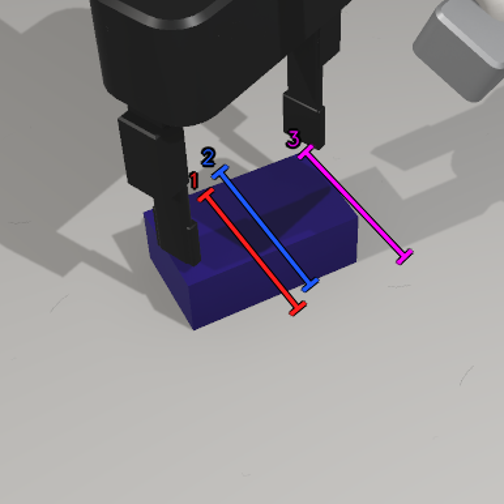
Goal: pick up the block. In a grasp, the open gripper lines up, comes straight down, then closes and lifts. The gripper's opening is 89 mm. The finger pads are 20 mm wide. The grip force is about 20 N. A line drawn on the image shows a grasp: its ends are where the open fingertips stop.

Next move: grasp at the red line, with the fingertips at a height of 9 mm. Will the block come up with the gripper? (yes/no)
yes
